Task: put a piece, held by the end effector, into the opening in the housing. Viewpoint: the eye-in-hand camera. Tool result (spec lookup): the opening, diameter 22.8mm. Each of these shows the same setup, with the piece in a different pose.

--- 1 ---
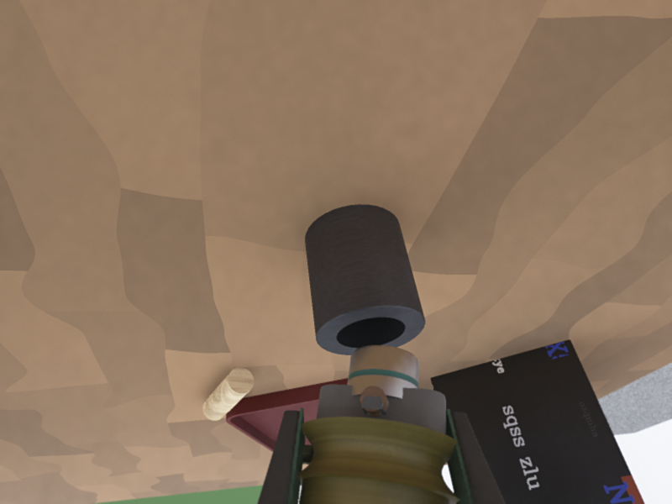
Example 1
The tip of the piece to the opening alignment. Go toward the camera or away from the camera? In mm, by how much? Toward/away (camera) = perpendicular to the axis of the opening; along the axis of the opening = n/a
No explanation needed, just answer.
Away, 4.7 mm
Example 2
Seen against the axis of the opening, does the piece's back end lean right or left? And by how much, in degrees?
Left, 15°
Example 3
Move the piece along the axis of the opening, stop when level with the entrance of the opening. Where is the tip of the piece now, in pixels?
[378, 325]
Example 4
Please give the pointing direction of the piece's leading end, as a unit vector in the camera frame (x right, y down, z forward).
[0.13, -0.82, 0.56]
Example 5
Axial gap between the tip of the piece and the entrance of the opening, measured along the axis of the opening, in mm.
10.9 mm

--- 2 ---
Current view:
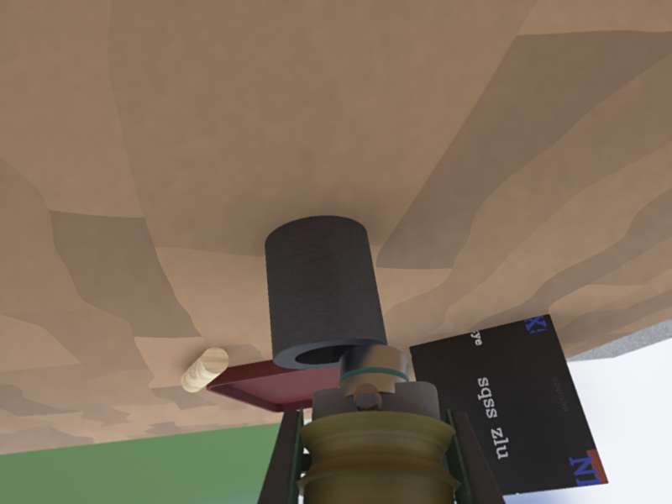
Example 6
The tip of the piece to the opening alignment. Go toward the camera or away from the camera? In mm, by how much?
Away, 1.0 mm
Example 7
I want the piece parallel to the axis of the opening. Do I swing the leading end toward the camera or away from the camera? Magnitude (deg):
Toward, 13°
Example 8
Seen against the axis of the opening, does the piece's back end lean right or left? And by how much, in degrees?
Left, 8°
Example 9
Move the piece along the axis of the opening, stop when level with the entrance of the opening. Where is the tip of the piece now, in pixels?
[371, 348]
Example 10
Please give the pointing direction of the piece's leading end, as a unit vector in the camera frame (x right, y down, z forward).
[0.02, -0.78, 0.63]
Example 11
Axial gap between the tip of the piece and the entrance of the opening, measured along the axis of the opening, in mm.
3.4 mm

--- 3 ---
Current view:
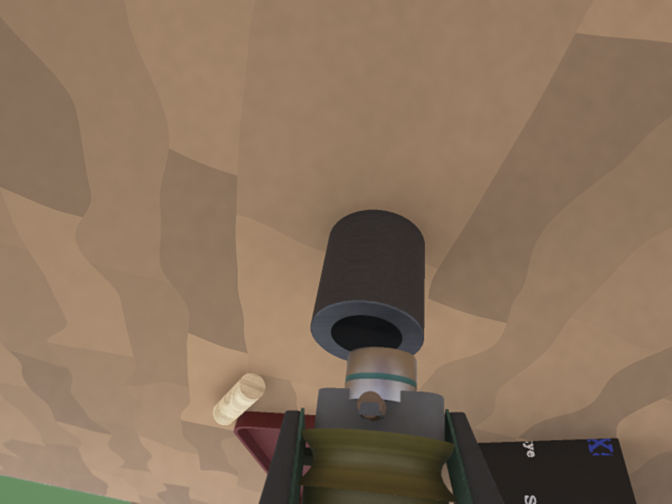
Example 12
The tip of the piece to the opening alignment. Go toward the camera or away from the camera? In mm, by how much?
Away, 2.1 mm
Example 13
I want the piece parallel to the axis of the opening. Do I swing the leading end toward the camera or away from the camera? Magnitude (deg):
Away, 15°
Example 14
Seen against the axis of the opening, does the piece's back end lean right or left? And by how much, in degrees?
Right, 2°
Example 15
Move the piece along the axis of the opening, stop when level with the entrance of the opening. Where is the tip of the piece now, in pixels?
[383, 334]
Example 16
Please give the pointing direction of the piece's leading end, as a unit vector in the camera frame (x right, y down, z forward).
[0.10, -0.88, 0.47]
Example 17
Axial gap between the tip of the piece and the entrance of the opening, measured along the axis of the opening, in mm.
7.9 mm

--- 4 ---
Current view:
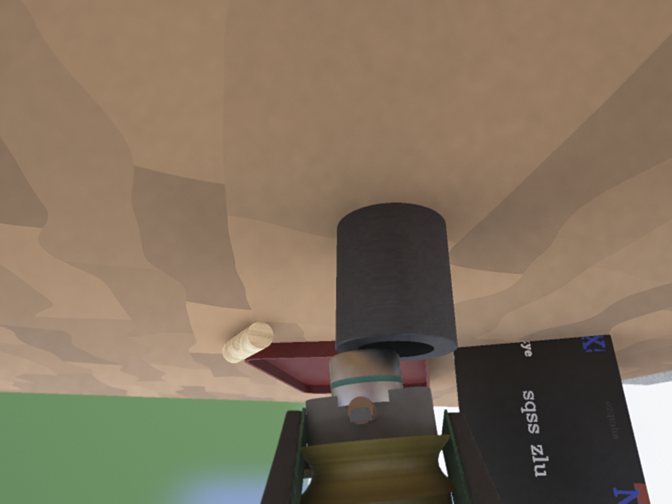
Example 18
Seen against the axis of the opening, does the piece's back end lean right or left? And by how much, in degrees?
Right, 5°
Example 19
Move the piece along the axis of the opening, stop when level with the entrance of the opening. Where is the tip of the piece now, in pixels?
[363, 349]
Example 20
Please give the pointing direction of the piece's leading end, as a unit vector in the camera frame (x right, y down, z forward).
[-0.08, -0.91, 0.41]
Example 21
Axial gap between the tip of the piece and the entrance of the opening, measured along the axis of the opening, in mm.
2.0 mm

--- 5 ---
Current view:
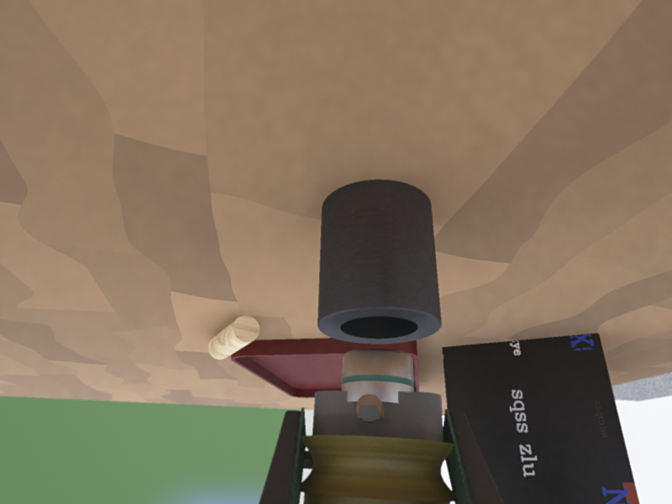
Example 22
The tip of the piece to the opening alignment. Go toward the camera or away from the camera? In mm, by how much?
Toward, 6.0 mm
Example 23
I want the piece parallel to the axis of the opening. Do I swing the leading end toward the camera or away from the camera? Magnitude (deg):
0°
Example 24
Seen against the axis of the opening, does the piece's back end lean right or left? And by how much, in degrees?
Left, 2°
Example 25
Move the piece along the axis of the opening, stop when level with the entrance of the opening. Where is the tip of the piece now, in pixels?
[377, 334]
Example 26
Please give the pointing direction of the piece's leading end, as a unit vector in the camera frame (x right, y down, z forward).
[0.05, -0.90, 0.43]
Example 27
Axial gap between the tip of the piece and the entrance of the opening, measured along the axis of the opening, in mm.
6.9 mm

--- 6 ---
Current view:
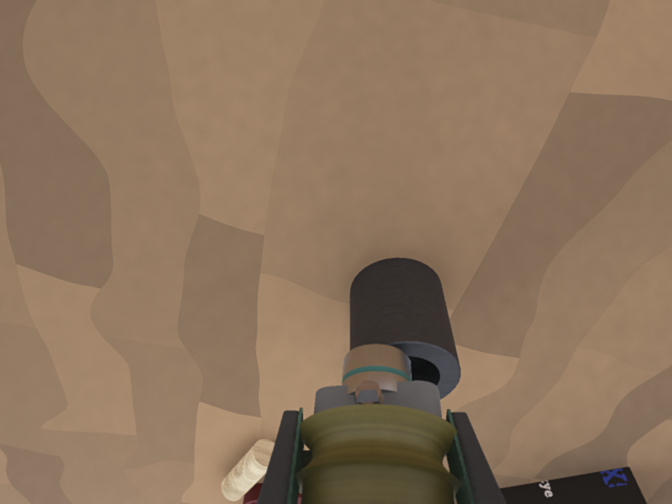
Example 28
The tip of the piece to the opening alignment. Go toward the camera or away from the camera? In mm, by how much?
Away, 12.1 mm
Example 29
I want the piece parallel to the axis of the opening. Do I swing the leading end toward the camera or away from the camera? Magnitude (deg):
Away, 8°
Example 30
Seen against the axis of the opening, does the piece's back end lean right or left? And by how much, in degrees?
Left, 3°
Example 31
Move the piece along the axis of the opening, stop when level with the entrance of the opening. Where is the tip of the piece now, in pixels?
[376, 356]
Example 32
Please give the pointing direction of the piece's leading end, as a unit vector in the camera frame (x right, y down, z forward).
[0.06, -0.74, 0.67]
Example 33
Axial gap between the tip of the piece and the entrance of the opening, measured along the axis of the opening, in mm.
1.7 mm

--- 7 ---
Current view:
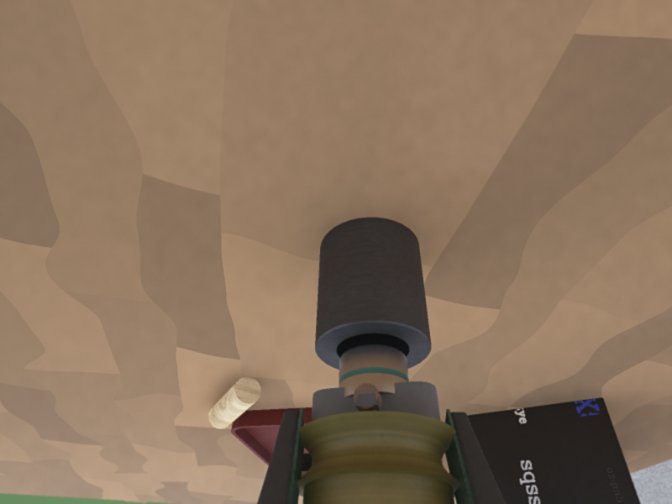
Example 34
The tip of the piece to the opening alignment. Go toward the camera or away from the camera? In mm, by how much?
0.0 mm
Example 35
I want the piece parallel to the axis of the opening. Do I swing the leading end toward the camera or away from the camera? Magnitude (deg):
0°
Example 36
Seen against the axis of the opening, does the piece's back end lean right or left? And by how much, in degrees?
0°
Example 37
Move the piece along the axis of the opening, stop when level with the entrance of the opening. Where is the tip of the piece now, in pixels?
[372, 351]
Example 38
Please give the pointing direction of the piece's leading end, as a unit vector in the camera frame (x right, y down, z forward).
[0.02, -0.78, 0.63]
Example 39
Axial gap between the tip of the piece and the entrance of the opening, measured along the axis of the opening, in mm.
2.8 mm

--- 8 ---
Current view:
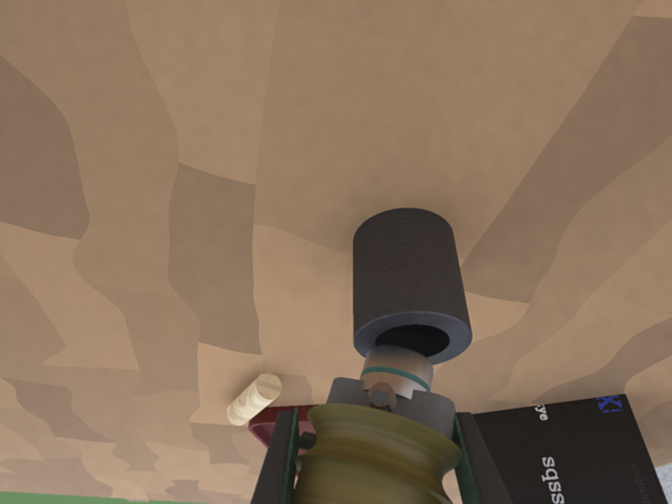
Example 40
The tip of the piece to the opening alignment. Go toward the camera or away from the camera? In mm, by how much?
Toward, 2.6 mm
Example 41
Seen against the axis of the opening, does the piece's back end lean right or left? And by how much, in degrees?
Left, 15°
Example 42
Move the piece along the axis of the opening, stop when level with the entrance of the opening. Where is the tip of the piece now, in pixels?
[399, 347]
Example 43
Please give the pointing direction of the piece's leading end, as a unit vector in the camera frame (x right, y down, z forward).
[0.28, -0.76, 0.58]
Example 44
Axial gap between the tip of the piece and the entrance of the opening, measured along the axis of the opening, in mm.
4.6 mm
